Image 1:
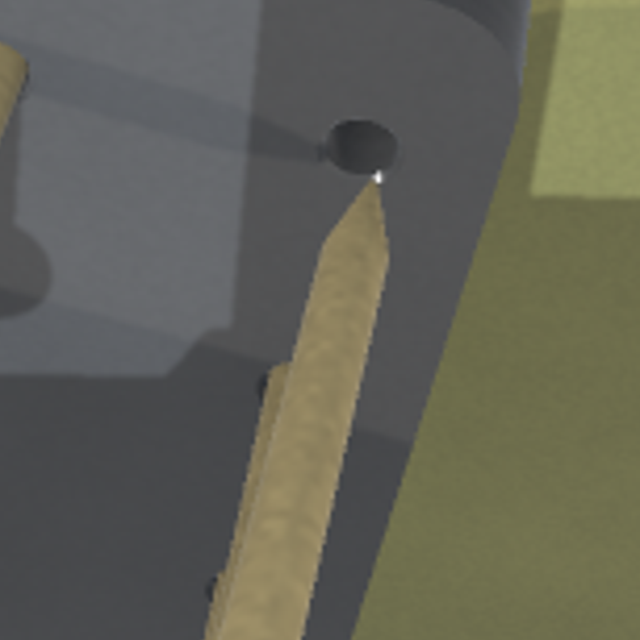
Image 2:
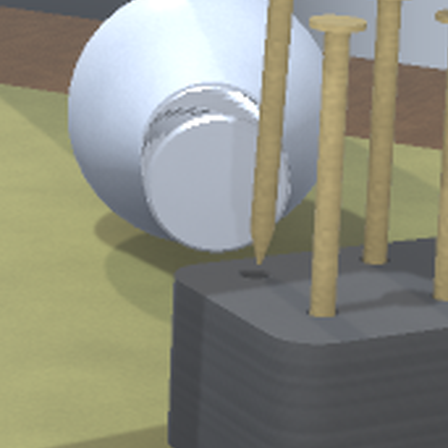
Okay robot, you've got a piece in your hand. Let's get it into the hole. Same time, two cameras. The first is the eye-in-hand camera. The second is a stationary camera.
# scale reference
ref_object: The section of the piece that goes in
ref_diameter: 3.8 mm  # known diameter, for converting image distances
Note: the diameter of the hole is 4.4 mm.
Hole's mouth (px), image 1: (360,151)
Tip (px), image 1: (372,184)
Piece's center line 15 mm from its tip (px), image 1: (323,382)
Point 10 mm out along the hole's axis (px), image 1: (336,276)
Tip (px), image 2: (259,264)
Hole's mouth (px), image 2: (254,273)
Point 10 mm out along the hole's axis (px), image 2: (257,211)
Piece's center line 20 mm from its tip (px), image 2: (269,140)
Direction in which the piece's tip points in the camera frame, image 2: [-0.12, 0.97, 0.22]
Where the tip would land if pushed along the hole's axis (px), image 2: (258,271)
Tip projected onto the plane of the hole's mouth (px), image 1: (375,172)

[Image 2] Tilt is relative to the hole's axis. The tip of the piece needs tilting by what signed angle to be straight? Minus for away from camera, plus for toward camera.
+2°

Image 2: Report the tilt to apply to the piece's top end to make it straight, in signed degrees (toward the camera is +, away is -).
-2°

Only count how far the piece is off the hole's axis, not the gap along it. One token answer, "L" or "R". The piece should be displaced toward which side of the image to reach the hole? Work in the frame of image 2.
L

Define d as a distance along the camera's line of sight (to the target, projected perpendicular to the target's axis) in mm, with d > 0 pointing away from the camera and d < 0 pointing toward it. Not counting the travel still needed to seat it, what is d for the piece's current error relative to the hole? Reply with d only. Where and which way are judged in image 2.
1.6

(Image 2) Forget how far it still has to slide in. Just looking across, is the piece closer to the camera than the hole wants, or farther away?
farther away

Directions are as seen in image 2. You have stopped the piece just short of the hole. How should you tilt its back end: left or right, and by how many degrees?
Left, 2°
